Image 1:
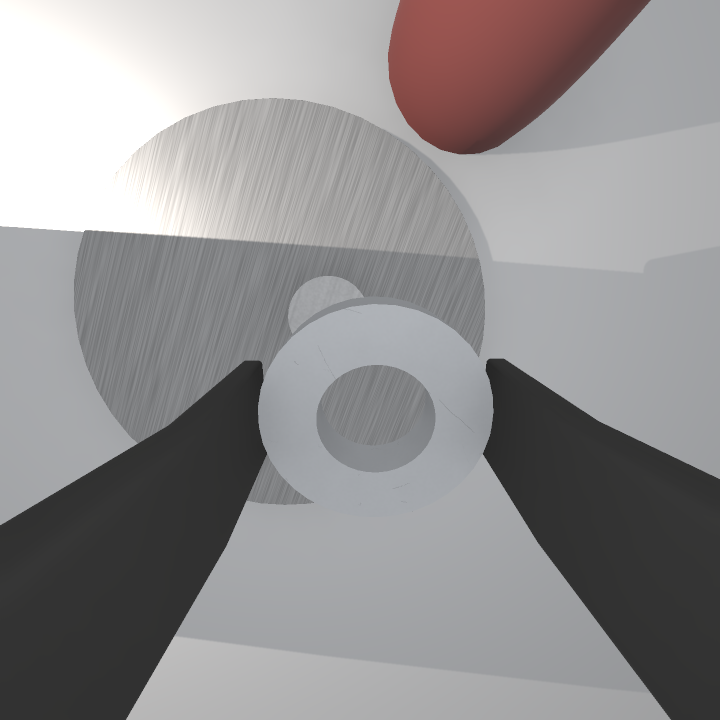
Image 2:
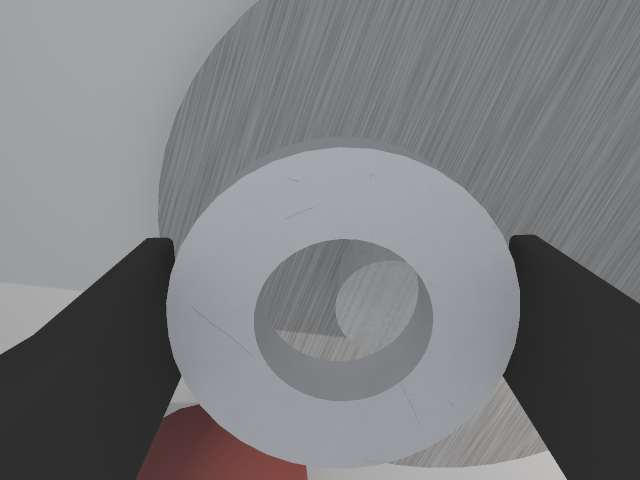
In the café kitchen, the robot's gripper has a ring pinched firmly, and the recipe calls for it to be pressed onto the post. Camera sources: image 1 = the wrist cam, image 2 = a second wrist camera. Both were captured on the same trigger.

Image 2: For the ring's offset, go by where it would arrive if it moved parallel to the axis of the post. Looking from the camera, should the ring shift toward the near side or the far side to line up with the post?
Far side
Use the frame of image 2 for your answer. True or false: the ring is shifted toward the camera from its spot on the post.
True
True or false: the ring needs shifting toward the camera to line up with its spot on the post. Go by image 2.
False
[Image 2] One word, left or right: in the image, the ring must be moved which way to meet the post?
right
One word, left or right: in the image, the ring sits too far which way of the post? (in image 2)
left
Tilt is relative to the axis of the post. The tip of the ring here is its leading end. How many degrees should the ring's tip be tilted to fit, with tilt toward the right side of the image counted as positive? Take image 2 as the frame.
6°
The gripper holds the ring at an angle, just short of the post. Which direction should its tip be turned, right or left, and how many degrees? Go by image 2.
Right, 6 degrees
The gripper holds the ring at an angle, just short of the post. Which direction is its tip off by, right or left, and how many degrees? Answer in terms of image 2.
Left, 6 degrees
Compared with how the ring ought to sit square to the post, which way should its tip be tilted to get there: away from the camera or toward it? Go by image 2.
Toward it
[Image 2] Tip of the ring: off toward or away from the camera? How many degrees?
Away, 5°
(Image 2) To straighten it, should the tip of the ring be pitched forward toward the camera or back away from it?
The tip should be pitched forward toward the camera.
